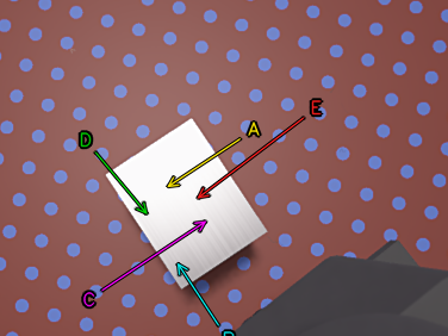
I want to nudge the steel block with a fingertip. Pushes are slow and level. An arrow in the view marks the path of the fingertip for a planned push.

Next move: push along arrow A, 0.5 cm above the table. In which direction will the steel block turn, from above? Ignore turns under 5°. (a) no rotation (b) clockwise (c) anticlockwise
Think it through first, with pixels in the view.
The push goes from (240, 138) to (168, 186).
In the view, it goes mostly left.
The center of mass is at (186, 207).
The push's line passes above the center of mass.
Pushing left, above the center of mass, turns it counterclockwise.
Answer: c
